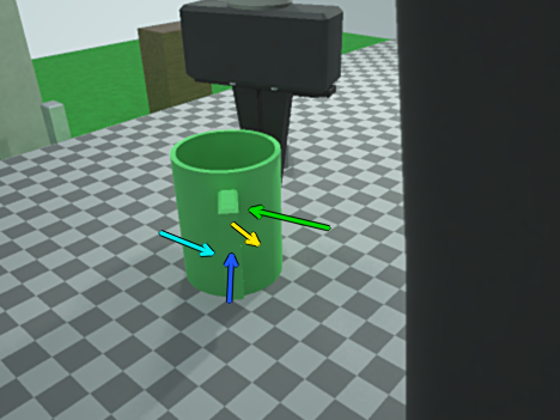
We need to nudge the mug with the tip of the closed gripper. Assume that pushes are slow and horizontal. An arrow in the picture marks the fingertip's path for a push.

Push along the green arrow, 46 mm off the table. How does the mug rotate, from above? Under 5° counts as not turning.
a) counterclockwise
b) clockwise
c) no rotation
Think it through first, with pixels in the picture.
The push goes from (328, 228) to (251, 209).
In the picture, it goes mostly left.
The center of mass is at (231, 223).
The push's line passes above the center of mass.
Pushing left, above the center of mass, turns it counterclockwise.
Answer: a
